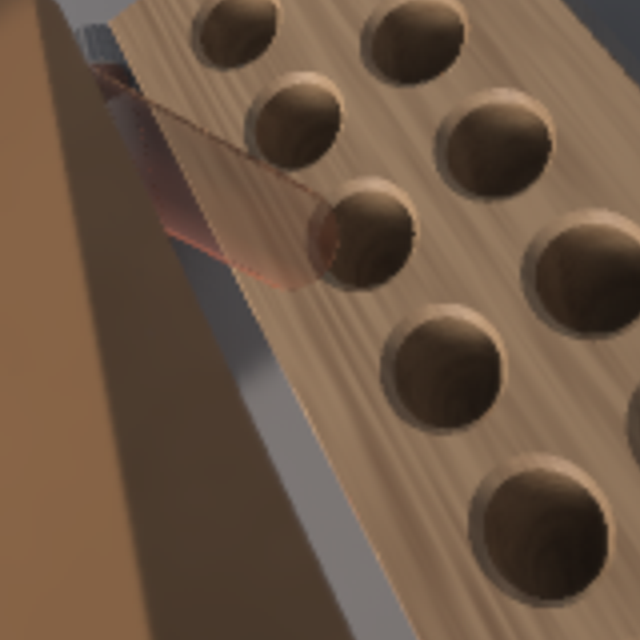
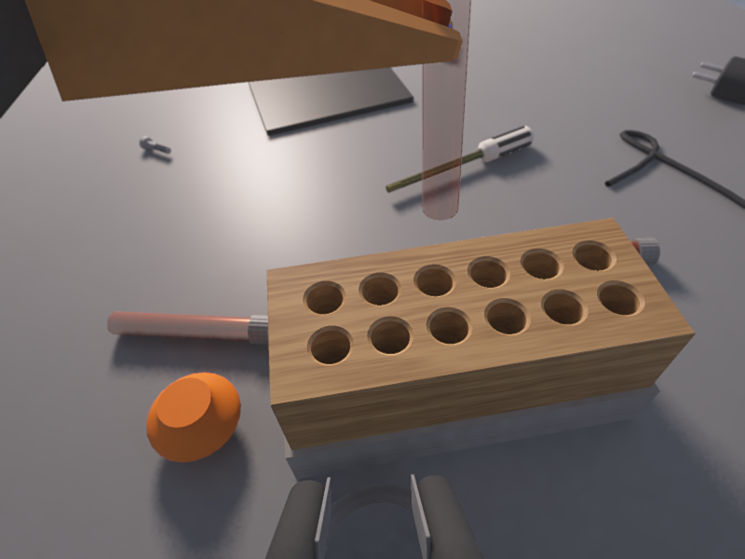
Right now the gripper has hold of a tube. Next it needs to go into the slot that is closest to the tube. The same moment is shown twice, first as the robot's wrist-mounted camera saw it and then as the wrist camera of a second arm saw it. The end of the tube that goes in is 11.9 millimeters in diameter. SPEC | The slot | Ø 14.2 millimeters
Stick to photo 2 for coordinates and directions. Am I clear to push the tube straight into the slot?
No. Swing the tube's tail end 2° right and 9° to the near side, pivoting on its leading end. Move the tube 0.10 cm to the far side. Then push it straight in.
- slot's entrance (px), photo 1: (442, 367)
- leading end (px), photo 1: (298, 241)
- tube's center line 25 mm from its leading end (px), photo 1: (152, 163)
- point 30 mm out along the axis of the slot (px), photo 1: (321, 268)
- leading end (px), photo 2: (440, 211)
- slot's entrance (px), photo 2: (434, 280)
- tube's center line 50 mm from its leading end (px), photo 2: (445, 50)
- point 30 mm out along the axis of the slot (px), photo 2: (439, 224)
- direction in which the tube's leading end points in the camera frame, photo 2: [0.07, 0.75, 0.66]
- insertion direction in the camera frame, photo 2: [0.05, 0.64, 0.77]
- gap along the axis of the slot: 3.71 cm
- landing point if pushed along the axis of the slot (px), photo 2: (434, 282)
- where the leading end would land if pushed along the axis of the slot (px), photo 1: (449, 366)
